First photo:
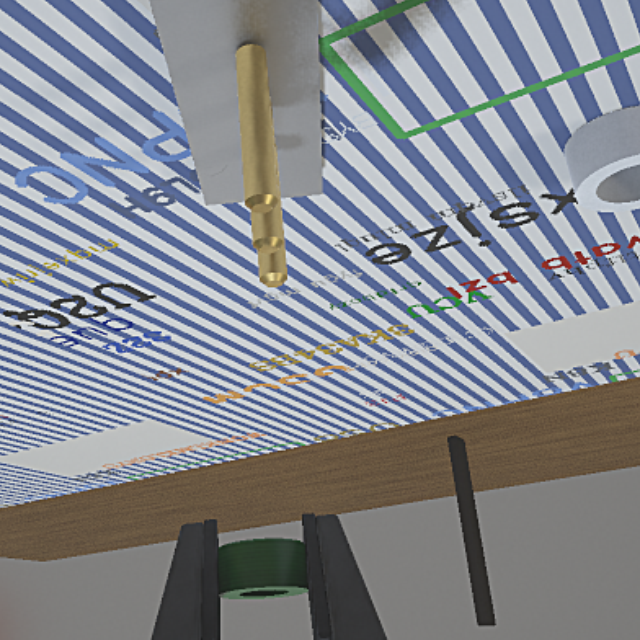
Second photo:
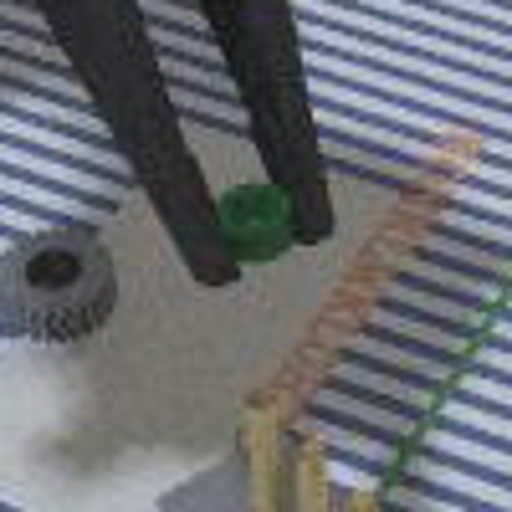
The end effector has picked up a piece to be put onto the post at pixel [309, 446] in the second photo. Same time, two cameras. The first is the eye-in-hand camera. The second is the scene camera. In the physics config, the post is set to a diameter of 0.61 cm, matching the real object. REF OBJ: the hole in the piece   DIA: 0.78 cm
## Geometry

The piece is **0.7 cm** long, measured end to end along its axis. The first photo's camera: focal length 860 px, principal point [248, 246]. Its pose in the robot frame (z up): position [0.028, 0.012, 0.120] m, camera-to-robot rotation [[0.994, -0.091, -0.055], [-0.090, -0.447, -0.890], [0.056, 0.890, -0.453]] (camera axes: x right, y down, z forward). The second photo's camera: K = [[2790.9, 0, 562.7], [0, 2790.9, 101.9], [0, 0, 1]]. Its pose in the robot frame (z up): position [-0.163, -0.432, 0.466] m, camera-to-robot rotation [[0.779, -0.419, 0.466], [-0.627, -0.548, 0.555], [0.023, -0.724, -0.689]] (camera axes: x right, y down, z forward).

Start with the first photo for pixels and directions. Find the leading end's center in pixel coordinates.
[261, 546]
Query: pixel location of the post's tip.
[268, 249]
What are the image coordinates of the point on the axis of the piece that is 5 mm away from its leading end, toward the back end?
[263, 579]
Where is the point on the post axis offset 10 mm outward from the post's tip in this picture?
[272, 296]
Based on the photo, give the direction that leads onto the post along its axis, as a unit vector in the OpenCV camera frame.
[-0.06, -0.89, 0.45]
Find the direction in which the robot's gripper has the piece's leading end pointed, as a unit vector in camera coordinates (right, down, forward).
[-0.05, -0.88, 0.48]
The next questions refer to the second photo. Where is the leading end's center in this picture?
[255, 237]
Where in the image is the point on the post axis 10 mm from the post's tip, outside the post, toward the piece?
[307, 412]
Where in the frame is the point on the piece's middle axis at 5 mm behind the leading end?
[253, 217]
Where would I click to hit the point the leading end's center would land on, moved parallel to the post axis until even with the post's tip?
[271, 436]
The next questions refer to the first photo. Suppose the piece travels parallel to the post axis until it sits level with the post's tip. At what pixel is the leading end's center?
[242, 236]
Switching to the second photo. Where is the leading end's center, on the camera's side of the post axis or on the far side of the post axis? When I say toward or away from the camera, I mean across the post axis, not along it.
Far side
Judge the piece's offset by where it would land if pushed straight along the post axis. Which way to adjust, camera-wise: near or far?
Near.
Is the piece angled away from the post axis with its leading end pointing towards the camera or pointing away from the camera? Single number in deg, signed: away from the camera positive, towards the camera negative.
-2
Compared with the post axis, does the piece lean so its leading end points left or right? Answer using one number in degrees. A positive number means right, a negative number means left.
+1
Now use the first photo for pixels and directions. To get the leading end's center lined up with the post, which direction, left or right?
Right
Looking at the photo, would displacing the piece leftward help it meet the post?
No
